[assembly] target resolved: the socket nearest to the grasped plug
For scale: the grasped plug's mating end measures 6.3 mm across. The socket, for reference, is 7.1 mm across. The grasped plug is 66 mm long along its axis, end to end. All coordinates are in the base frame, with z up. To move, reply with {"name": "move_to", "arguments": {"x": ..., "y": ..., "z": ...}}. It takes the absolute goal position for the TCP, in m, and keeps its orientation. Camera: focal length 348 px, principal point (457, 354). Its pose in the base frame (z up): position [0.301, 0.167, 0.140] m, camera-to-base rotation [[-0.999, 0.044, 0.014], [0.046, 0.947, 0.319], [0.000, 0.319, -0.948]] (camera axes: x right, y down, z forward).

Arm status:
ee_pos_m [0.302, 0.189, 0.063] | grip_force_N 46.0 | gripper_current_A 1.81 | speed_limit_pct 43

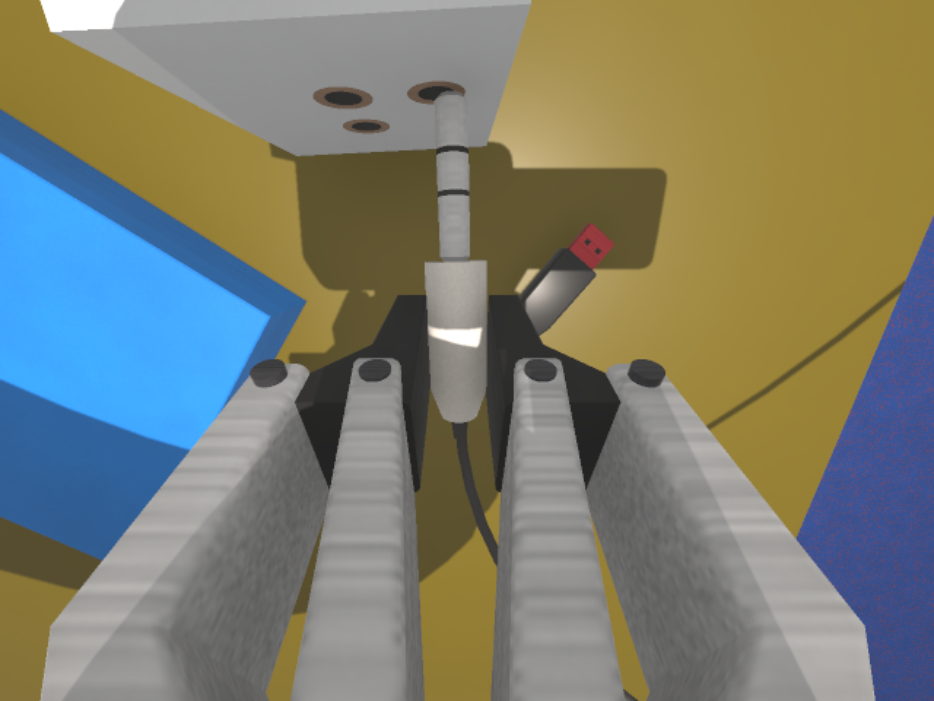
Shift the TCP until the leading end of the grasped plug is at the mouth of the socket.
{"name": "move_to", "arguments": {"x": 0.305, "y": 0.188, "z": 0.061}}
